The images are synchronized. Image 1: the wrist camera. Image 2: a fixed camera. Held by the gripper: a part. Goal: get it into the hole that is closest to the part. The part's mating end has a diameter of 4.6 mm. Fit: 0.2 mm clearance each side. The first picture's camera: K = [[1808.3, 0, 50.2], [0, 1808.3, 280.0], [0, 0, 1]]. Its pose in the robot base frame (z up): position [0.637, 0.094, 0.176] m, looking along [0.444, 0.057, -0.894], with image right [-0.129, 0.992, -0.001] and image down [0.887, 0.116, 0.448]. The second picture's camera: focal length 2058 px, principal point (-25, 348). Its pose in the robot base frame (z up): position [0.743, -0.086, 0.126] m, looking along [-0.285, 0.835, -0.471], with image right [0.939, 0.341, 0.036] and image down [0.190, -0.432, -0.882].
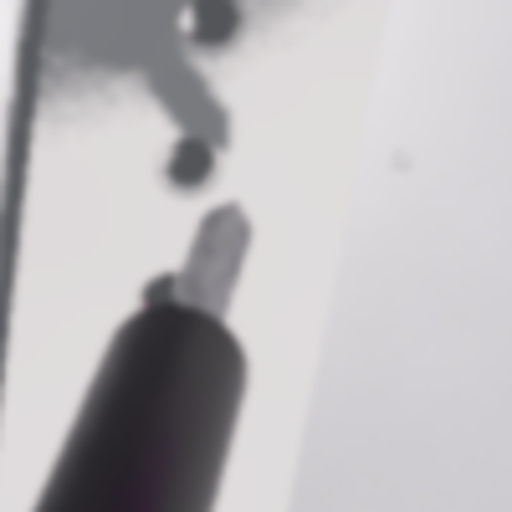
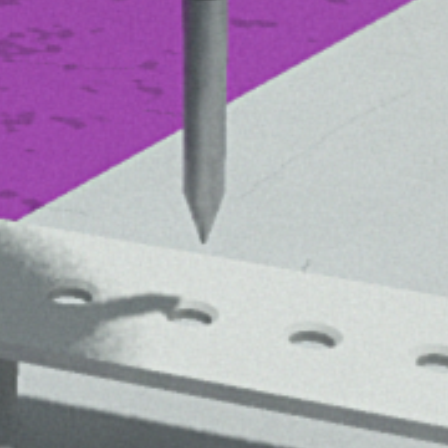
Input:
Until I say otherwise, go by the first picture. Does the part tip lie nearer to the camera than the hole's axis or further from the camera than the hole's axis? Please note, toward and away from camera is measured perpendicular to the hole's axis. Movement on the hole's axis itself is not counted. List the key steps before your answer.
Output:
The first picture: tip at (235, 203), hole at (188, 166)
The second picture: tip at (203, 241), hole at (189, 312)
Let g be the gap along the axis, d the offset away from the first picture's camera, and s the offset to the right in the first picture
s ≈ 3.5 mm
In the first picture it looks 3.9 mm out along the axis: 0.4 g + 0.92 d - 0.02 s = 3.9
In the second picture it looks 8.0 mm out along the axis: 0.89 g + 0.06 d + 0.45 s = 8.0
Solving: g = 7.1 mm, d = 1.2 mm
Answer: further
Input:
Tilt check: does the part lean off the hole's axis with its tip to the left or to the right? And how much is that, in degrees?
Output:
11° right
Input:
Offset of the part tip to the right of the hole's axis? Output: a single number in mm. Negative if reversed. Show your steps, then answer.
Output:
Tip at (235, 203), hole at (188, 166)
Gap along the axis ≈ 7.1 mm
Pushed straight in, it lands at (228, 171)
Its miss has a component of 37.9 px to the right
Scale that way ≈ 10.92 px/mm
Offset = 37.9 / 10.92 = 3.5 mm
Answer: 3.5
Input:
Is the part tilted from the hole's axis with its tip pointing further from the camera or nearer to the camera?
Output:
further
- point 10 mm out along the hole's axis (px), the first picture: (196, 211)
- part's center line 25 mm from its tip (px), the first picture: (194, 317)
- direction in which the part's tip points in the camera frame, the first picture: [0.22, -0.39, 0.90]
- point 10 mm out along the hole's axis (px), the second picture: (197, 230)
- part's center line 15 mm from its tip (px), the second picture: (204, 128)
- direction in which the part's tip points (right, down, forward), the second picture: [0.07, 0.77, 0.64]
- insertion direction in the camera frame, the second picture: [-0.04, 0.88, 0.47]
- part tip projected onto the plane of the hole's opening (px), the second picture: (198, 299)
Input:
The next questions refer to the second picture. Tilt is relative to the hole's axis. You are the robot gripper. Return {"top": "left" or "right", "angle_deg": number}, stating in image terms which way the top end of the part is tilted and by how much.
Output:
{"top": "left", "angle_deg": 4}
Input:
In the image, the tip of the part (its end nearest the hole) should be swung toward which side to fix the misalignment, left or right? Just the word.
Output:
left
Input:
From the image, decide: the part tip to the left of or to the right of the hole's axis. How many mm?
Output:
0.8 mm right
